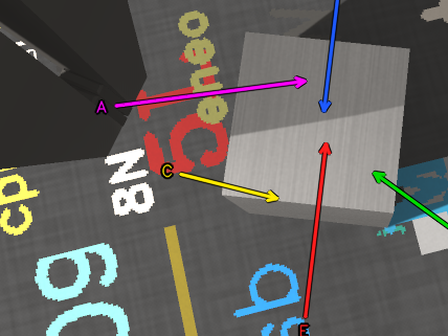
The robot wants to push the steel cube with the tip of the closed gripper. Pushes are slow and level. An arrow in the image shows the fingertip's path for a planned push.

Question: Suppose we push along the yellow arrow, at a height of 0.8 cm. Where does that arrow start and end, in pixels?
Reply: From (180, 174) to (276, 198)

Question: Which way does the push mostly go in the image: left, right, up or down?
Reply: right

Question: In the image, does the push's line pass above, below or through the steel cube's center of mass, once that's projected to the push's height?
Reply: Below it

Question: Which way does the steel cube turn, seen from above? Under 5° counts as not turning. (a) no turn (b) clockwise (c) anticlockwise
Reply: c
